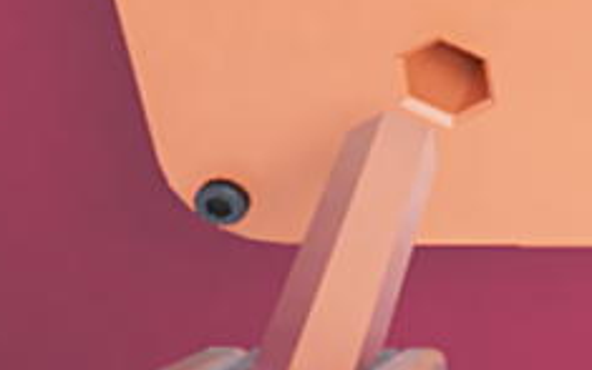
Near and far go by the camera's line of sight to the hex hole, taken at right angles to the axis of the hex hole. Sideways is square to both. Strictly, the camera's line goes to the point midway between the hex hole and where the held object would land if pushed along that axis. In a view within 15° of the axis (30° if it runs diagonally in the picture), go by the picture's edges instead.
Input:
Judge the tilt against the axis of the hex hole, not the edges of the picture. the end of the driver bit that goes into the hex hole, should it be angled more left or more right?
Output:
right
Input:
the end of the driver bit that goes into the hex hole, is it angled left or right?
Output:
left
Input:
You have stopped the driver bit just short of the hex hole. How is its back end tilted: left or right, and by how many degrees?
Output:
Right, 6°
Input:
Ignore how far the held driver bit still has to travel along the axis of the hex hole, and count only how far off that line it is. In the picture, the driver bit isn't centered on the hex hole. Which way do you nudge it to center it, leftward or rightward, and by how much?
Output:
Rightward, 1.2 mm
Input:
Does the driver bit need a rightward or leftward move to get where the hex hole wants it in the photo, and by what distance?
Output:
Rightward, 1.2 mm
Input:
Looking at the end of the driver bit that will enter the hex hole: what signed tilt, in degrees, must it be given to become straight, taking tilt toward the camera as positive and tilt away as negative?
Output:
6°
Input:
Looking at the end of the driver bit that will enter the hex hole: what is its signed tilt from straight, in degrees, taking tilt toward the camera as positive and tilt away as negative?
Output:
-6°
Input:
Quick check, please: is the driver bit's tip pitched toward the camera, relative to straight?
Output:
No
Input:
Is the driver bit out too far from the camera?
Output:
Yes
